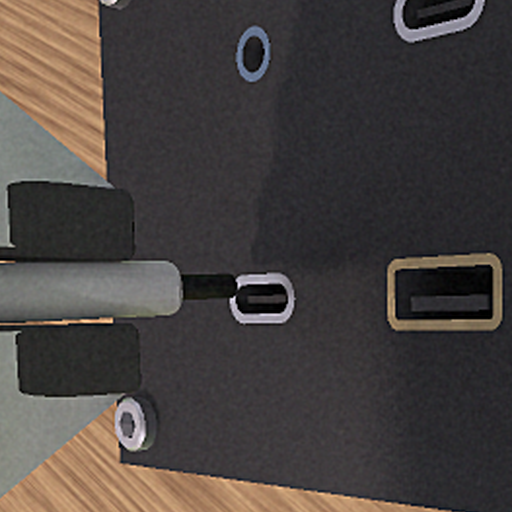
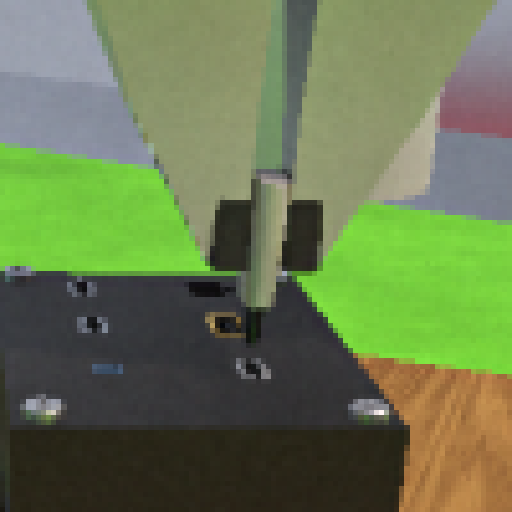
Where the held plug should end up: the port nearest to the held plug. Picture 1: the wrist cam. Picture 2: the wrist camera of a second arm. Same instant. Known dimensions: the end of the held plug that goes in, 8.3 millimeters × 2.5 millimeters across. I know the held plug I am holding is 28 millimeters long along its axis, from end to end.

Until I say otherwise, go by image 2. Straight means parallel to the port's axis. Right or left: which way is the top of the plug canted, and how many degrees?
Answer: Right, 3 degrees

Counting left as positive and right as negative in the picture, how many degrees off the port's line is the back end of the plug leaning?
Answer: -3°

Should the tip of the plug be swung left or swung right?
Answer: It should be swung right.

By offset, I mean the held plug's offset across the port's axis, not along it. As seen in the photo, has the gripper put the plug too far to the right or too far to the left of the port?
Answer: It has put it too far to the left.

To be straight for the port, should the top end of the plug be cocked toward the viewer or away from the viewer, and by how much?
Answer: Away from the viewer, 3°

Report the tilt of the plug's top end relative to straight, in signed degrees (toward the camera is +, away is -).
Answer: +3°
